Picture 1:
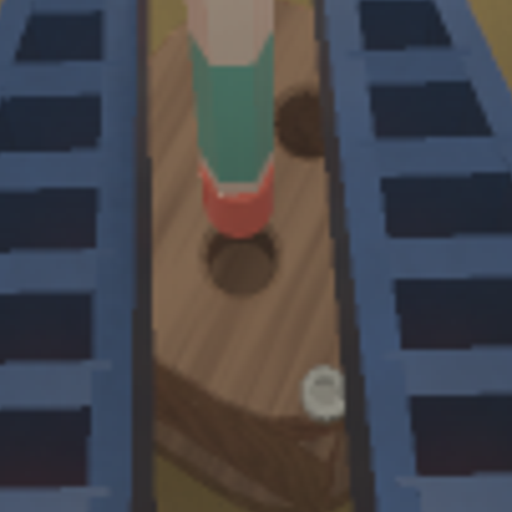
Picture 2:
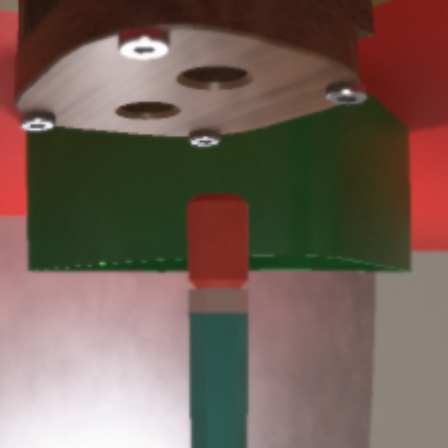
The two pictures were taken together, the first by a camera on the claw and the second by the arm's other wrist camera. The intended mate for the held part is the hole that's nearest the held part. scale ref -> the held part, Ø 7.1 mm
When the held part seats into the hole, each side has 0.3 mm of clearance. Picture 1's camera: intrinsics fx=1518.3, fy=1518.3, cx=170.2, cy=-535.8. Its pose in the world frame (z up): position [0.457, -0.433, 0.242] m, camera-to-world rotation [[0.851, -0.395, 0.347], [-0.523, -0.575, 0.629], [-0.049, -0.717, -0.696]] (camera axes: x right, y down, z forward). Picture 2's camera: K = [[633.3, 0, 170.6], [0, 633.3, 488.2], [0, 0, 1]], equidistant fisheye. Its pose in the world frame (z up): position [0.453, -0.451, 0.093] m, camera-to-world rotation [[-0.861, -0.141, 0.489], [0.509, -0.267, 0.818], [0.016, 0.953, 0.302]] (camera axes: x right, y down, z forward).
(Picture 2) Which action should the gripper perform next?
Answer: It's lined up and straight, so guide it straight in.
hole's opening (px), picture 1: x=241, y=256
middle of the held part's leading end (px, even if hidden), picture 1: x=238, y=204
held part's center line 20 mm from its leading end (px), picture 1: x=235, y=122
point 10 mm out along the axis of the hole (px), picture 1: x=239, y=222
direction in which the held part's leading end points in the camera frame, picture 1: [0.05, 0.72, 0.70]
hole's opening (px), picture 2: x=214, y=78
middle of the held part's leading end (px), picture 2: x=217, y=196
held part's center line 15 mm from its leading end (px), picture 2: x=218, y=321
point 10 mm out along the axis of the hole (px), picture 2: x=216, y=156
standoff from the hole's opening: 14.9 mm
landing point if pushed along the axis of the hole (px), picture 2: x=214, y=78
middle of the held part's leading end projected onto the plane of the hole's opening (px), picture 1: x=241, y=256
